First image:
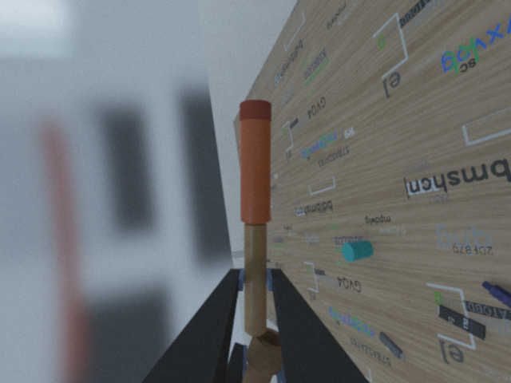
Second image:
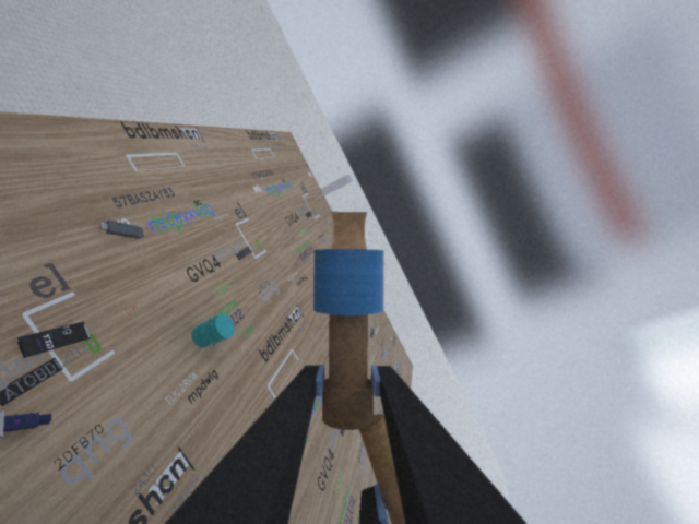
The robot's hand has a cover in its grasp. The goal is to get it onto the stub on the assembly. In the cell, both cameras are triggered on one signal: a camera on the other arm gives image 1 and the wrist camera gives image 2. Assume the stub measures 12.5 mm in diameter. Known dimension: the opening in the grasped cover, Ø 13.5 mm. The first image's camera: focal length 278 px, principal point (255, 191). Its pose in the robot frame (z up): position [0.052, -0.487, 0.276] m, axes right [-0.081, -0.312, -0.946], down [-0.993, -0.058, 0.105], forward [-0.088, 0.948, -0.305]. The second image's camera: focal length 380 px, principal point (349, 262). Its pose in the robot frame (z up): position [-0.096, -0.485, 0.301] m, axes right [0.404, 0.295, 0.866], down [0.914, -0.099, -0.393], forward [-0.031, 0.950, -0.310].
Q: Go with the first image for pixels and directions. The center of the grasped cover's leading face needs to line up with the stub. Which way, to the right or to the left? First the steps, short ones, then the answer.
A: Leading end at (271, 337), stub at (255, 332)
Gap along the axis ≈ 3.5 mm
Pushed straight on, it lands at (271, 331)
Its miss has a component of 16.2 px to the right
Scale that way ≈ 1.79 px/mm
Offset = 16.2 / 1.79 = 9.1 mm
=> left

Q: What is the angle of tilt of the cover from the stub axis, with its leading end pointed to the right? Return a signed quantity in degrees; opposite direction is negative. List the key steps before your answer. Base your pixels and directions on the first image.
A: Leading end at (271, 337)
20 mm back along its center line: (259, 370)
If it were straight, that would be at (271, 372)
The difference has a component of 11.9 px to the left
At about 1.78 px/mm, that's 11.9 / 1.78 = 6.7 mm
Its rear end leans asin(6.7 / 20) = 20° that way, so its leading end points to the right
=> +20

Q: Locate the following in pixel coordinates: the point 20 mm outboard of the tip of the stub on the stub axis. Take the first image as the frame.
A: (255, 366)

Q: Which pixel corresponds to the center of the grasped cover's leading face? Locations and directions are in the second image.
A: (347, 418)

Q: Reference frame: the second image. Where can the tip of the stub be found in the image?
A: (371, 419)

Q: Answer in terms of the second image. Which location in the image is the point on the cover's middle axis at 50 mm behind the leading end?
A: (348, 293)

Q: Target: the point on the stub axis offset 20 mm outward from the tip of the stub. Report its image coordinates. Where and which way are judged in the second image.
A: (355, 372)

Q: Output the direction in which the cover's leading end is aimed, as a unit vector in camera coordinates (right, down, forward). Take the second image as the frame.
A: [-0.01, 1.00, 0.00]

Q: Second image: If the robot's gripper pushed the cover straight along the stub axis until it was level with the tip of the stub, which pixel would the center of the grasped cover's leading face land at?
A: (350, 427)

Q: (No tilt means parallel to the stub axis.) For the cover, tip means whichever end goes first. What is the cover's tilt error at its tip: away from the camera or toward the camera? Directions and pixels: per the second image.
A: The tip is off by 3° away from the camera.

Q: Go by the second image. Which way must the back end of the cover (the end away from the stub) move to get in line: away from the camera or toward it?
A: Away from the camera

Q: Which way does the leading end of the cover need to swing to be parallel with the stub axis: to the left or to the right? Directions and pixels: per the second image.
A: right

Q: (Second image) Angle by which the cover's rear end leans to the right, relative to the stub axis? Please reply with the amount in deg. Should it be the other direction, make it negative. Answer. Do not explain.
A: +19
